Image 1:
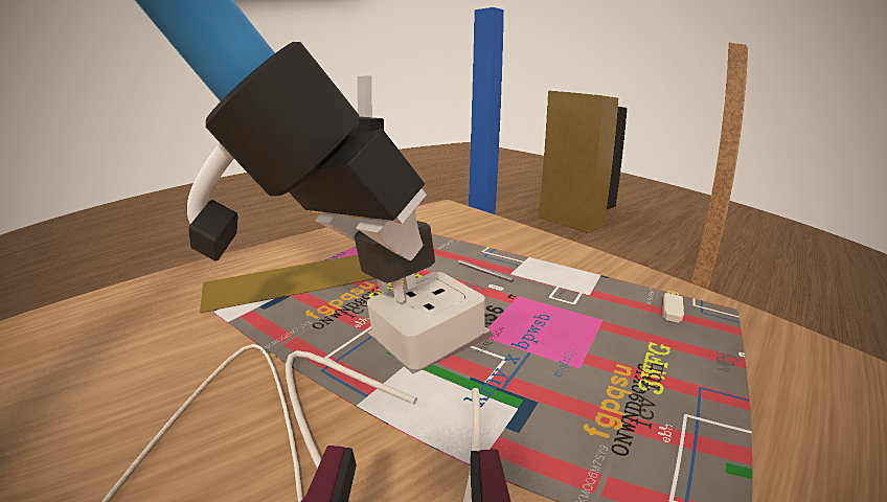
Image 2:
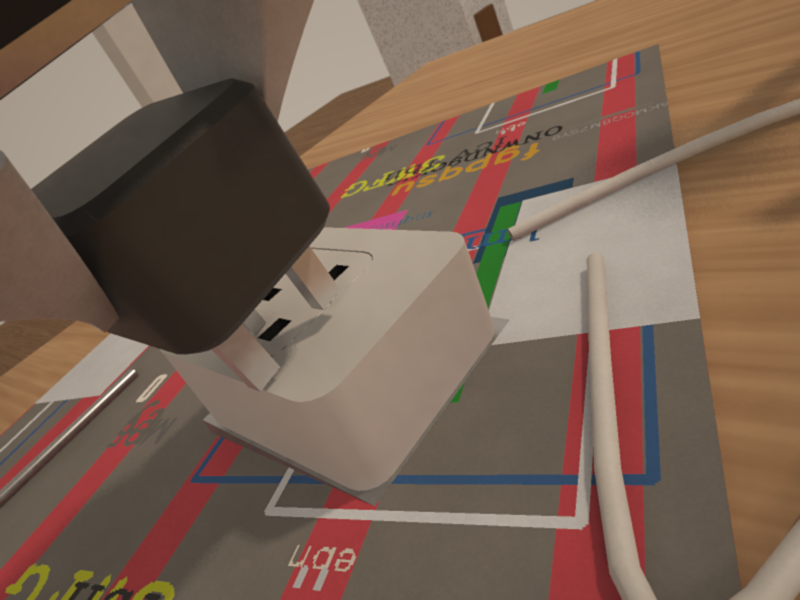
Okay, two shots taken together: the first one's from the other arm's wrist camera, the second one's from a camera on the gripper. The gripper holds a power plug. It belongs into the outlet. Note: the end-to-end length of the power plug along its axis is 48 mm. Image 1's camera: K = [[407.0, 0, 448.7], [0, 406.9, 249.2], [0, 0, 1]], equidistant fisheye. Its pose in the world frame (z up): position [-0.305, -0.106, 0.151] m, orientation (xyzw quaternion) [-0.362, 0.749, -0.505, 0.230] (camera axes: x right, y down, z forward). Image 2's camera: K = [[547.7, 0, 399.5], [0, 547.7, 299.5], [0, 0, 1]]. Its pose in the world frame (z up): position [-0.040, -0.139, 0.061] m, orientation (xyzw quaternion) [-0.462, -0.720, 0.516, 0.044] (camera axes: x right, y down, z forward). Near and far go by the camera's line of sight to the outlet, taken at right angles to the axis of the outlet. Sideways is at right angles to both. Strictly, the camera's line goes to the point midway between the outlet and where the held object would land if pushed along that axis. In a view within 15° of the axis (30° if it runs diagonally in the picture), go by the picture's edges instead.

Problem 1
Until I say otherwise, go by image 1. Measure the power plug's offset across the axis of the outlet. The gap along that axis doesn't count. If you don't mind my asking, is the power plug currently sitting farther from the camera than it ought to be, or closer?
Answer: farther
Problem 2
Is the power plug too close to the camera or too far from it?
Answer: Too far
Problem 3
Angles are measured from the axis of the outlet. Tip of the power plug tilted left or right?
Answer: Right
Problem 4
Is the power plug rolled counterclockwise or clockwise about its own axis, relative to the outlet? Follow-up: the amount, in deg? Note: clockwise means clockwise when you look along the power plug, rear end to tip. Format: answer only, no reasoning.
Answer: 1° counterclockwise
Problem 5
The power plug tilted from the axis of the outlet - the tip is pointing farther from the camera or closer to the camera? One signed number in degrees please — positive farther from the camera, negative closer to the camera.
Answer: -7
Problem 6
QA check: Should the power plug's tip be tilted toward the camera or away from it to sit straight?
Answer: The tip should be tilted 7° away from the camera.
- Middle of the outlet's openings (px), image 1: (430, 295)
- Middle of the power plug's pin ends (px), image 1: (402, 291)
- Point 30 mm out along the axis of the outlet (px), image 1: (427, 258)
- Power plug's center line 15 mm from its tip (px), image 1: (399, 272)
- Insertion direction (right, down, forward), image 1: [0.05, 0.90, 0.43]
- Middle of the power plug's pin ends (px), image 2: (271, 332)
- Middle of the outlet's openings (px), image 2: (282, 296)
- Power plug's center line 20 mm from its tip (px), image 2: (215, 267)
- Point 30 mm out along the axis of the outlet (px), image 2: (221, 194)
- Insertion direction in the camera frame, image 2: [0.35, 0.78, 0.52]
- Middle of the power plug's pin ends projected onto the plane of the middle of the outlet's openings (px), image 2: (277, 341)
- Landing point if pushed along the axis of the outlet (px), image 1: (403, 294)
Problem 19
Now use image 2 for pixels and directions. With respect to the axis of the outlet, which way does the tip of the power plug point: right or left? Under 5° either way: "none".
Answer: Right
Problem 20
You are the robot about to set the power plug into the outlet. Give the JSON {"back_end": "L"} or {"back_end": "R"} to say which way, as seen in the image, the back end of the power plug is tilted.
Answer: {"back_end": "L"}
